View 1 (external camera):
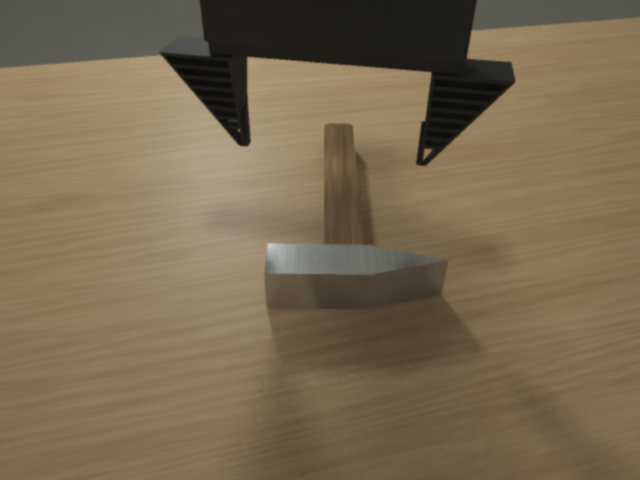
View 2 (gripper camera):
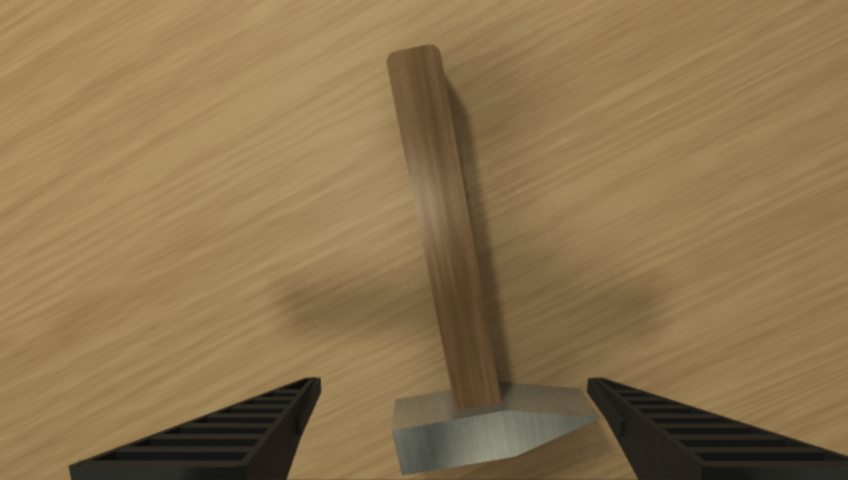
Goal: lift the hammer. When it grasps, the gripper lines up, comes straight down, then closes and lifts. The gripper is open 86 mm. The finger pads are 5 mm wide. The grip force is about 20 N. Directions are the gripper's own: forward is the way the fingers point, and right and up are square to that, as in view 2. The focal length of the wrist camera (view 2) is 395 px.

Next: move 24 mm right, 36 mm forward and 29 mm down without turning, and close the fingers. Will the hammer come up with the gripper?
No.
